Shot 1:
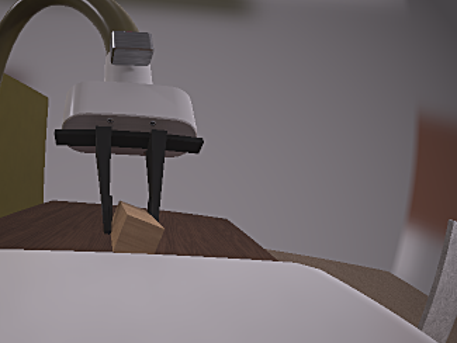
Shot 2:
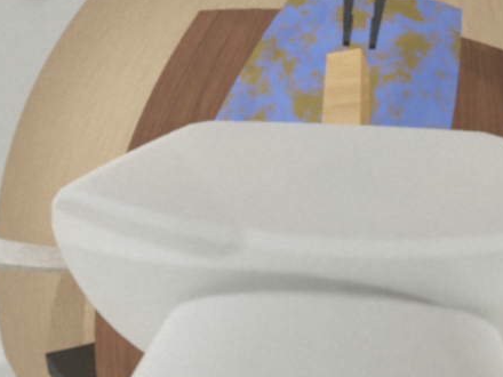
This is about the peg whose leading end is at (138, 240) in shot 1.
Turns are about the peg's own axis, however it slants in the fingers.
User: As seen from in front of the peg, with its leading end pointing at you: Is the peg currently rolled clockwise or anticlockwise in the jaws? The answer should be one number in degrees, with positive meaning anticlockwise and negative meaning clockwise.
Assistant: -18.2
